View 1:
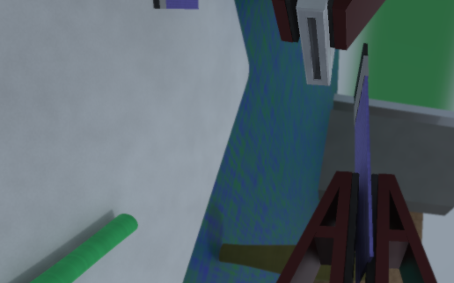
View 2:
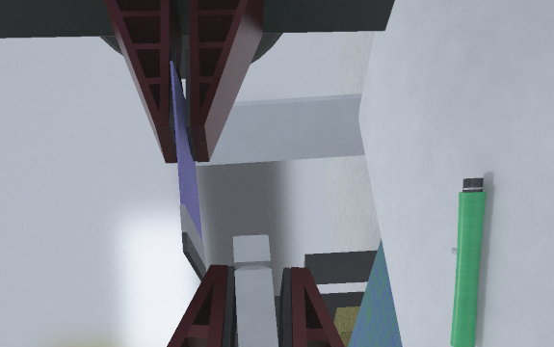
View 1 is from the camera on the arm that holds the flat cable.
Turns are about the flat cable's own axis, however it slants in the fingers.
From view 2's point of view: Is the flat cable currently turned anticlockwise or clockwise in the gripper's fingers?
anticlockwise

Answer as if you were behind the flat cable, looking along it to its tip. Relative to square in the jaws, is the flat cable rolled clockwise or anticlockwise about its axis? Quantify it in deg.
clockwise, 7°

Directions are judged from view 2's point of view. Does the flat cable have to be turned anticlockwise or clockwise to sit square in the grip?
clockwise

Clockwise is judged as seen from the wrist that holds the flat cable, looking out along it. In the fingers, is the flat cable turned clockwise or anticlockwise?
clockwise
